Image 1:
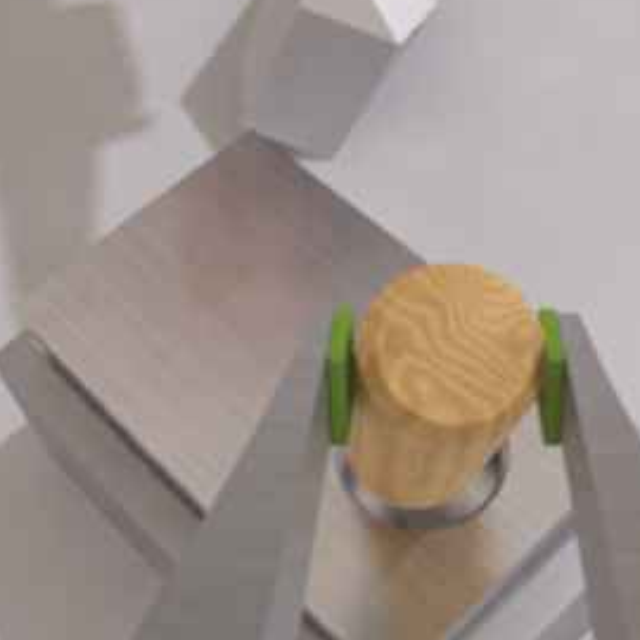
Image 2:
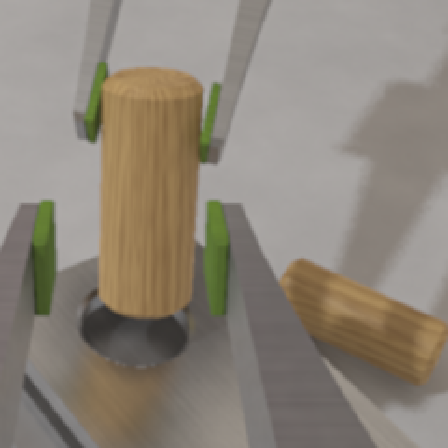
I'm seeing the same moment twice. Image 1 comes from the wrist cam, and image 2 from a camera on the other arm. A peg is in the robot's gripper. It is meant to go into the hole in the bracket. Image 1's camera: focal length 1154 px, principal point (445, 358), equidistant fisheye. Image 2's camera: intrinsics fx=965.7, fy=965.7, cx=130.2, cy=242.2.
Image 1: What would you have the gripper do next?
Tilt the peg's top 6° to the left and 16° further from the camera, pivoting on its tip. Then push it straight in.
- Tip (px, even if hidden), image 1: (413, 441)
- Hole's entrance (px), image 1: (422, 451)
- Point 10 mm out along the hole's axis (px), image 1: (421, 422)
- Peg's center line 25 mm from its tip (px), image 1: (429, 406)
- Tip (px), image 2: (144, 300)
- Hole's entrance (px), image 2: (135, 321)
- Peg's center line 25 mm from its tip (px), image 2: (148, 203)
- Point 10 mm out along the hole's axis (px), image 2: (139, 291)
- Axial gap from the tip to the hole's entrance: 6.2 mm
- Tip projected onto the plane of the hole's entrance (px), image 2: (142, 318)
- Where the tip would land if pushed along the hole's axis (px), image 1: (414, 458)
